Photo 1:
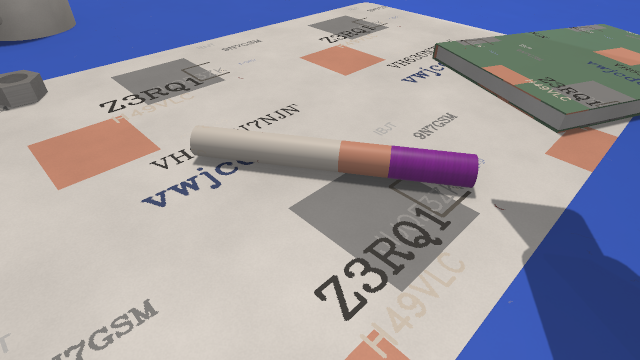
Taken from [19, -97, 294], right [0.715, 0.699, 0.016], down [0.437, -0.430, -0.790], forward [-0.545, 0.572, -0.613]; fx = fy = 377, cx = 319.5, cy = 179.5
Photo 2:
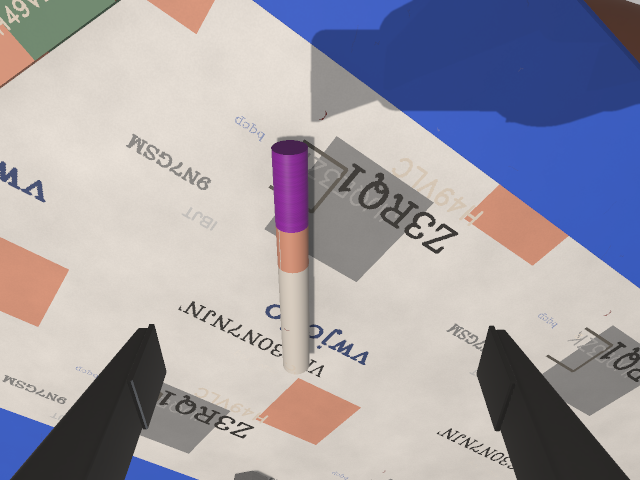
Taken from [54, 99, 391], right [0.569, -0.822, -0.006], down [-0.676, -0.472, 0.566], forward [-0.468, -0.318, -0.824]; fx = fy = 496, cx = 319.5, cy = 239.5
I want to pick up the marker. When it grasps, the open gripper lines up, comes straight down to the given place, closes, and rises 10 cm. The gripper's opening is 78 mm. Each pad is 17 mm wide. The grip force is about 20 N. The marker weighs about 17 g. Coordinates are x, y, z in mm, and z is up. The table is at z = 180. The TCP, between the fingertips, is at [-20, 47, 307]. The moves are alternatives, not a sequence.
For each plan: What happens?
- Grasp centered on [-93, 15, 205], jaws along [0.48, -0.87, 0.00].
The fingers miss it, and close on air.
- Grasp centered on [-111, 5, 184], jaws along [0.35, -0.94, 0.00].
It's held firmly, and lifts cleanly.
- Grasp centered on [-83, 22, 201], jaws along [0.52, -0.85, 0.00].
The fingers miss it, and close on air.
